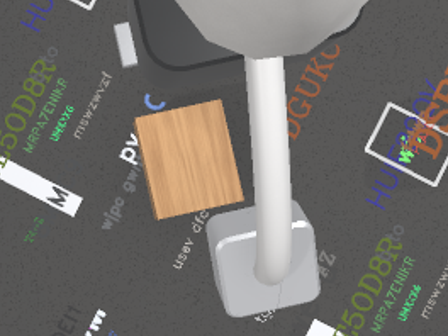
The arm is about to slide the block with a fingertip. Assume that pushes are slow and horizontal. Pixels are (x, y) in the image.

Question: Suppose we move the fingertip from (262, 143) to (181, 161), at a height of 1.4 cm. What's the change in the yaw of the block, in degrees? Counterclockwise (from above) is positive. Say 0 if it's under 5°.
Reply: 0
